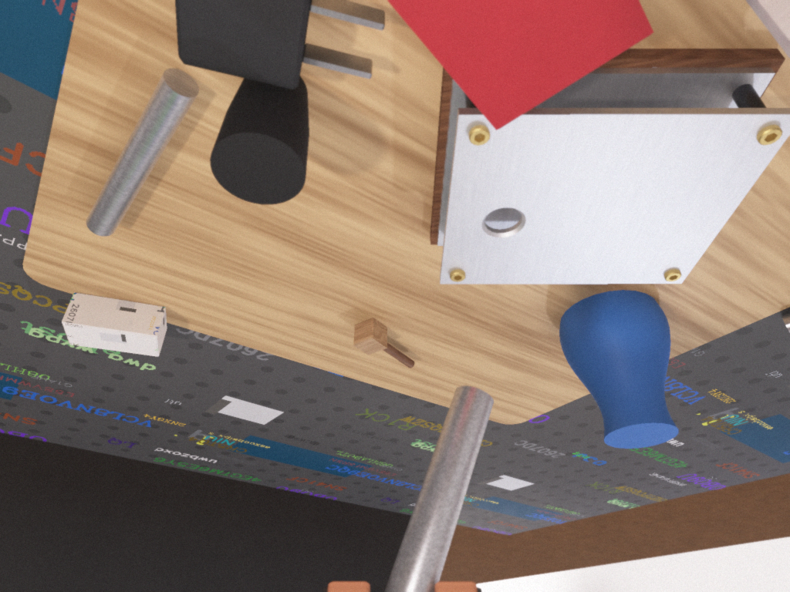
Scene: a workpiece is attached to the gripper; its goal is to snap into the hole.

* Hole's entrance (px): [503, 223]
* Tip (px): [474, 396]
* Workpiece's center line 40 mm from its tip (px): [418, 567]
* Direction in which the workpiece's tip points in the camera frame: [0.36, -0.77, 0.52]
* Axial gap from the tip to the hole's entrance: 53.8 mm
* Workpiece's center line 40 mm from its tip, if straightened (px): [491, 581]
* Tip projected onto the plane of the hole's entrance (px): [459, 230]
